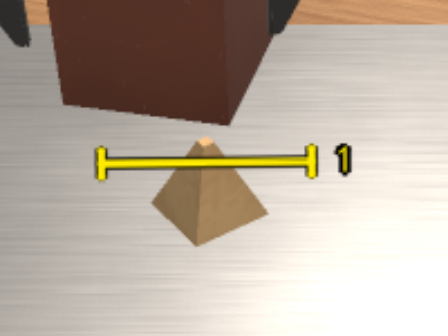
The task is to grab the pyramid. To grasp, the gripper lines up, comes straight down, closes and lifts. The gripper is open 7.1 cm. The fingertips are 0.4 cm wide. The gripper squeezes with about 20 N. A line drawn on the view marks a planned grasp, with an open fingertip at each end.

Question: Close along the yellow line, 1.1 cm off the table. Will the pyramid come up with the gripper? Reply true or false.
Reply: false
